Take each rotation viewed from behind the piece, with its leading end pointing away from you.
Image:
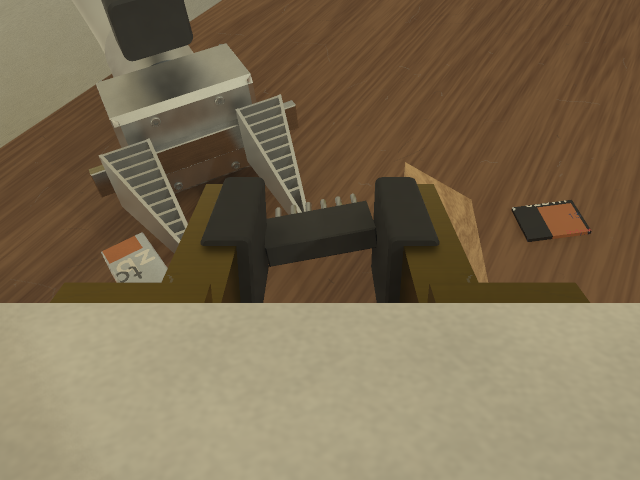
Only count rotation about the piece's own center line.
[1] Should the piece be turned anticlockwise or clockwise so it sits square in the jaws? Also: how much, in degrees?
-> clockwise, 10°
